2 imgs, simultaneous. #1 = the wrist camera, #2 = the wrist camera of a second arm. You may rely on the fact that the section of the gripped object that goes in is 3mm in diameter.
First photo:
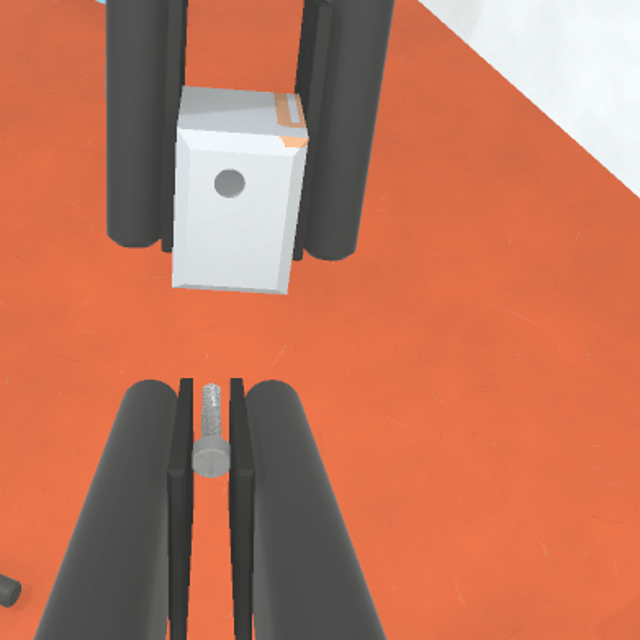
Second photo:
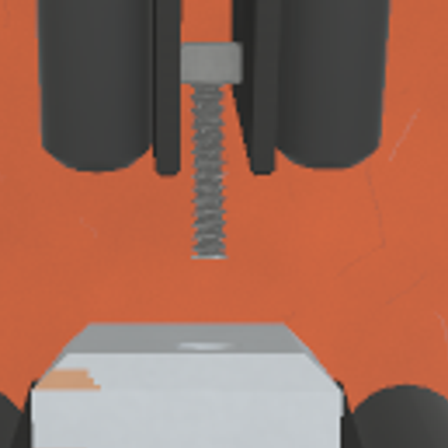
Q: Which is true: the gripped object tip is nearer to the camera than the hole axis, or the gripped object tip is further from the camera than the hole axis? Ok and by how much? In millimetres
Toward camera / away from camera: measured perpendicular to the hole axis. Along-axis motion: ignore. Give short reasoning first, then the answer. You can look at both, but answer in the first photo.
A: The first photo: tip at (211, 390), hole at (229, 183)
The second photo: tip at (209, 258), hole at (208, 345)
Let g be the gap along the axis, d the offset away from the first photo's camera, and s the offset to the right in the first photo
s ≈ -2.1 mm
In the first photo it looks 31.5 mm out along the axis: 0.41 g + 0.91 d + 0.02 s = 31.5
In the second photo it looks 6.9 mm out along the axis: 1.0 g + 0.1 d - 0.01 s = 6.9
Solving: g = 3.6 mm, d = 33.1 mm
Answer: Further, 33.1 mm
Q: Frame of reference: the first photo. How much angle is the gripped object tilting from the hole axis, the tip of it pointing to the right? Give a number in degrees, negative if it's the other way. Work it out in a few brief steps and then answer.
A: Tip at (211, 390)
10 mm back along its center line: (211, 433)
If it were straight, that would be at (210, 433)
The difference has a component of 1.0 px to the right
At about 6.81 px/mm, that's 1.0 / 6.81 = 0.1 mm
Its rear end leans asin(0.1 / 10) = 1° that way, so its tip points to the left
Answer: -1
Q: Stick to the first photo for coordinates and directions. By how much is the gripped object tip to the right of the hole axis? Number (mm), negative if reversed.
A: -2.1
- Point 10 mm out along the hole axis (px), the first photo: (229, 217)
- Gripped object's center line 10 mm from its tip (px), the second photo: (208, 130)
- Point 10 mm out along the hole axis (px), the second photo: (209, 176)
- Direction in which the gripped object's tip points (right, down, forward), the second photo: [0.01, 0.99, 0.13]
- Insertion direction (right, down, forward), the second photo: [0.00, 0.99, 0.12]
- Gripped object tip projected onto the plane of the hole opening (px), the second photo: (209, 305)
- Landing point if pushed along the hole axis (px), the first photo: (211, 375)
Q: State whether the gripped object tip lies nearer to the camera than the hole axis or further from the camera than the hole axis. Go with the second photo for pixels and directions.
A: Further
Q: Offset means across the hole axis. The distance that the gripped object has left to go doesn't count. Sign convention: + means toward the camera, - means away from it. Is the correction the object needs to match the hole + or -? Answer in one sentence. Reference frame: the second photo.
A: The correction is +.
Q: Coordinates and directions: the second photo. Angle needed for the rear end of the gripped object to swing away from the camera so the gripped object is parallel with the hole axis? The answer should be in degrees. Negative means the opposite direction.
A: 0
